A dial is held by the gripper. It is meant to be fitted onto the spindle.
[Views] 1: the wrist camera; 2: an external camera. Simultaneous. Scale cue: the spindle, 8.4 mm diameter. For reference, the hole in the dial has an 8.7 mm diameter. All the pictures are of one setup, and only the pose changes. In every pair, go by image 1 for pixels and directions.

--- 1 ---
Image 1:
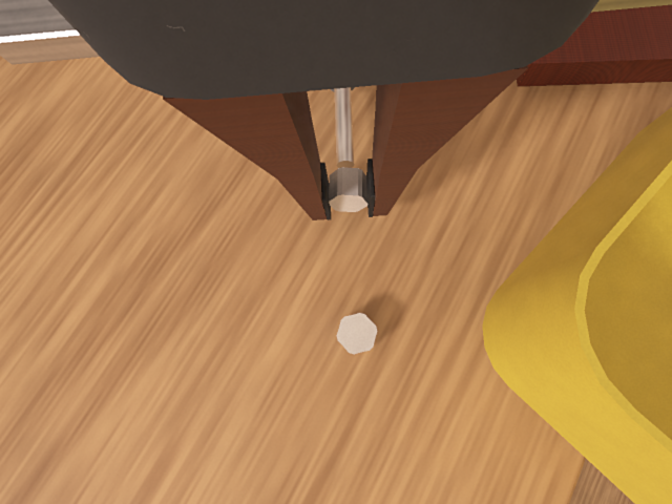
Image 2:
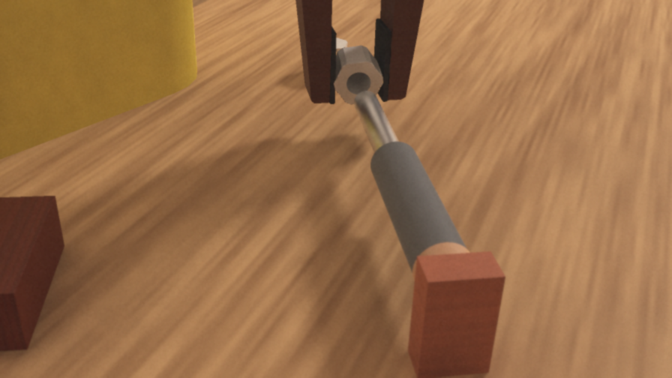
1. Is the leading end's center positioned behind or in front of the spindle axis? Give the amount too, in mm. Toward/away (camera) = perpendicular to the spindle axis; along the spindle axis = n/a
In front, 3.7 mm

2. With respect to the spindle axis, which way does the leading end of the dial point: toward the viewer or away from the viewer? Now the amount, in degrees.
Away, 4 deg

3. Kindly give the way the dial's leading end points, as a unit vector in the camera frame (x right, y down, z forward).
[0.02, -0.94, 0.33]

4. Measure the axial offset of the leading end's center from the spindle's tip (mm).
8.1 mm

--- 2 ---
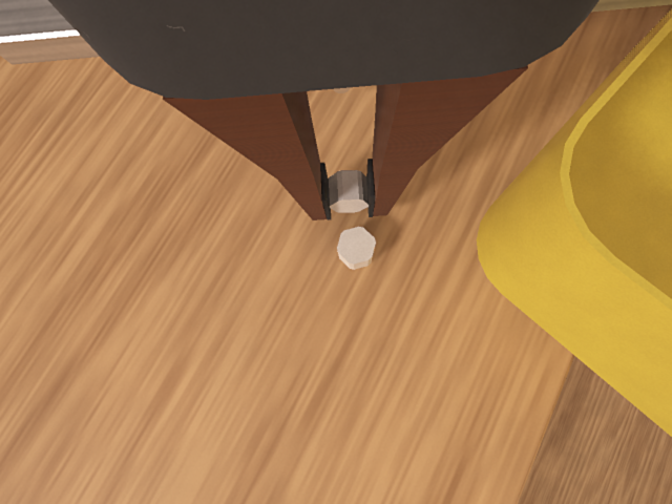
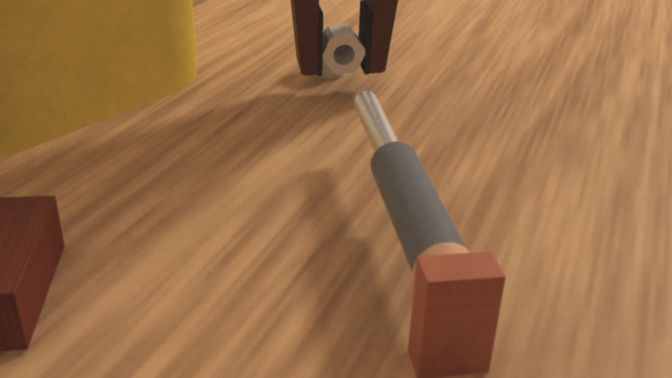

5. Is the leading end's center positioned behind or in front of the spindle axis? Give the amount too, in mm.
In front, 0.1 mm

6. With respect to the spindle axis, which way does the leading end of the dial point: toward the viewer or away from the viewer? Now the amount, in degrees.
0 deg

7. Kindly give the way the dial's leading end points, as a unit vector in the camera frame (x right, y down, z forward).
[-0.05, -0.97, 0.23]

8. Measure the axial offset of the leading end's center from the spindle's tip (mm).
47.6 mm

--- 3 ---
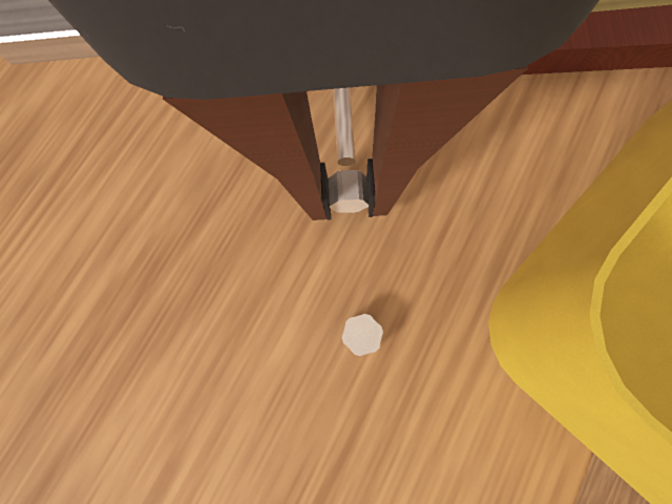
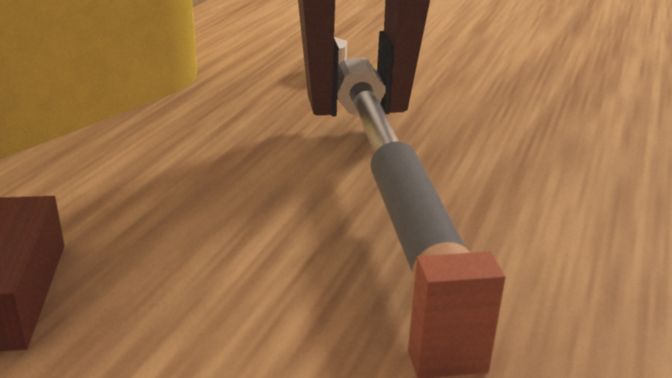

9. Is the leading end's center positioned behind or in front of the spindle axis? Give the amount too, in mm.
0.0 mm

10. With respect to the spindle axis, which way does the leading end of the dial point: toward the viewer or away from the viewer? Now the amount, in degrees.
0 deg

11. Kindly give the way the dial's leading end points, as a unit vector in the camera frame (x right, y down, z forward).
[-0.05, -0.97, 0.23]

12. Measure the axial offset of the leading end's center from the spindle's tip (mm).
8.0 mm
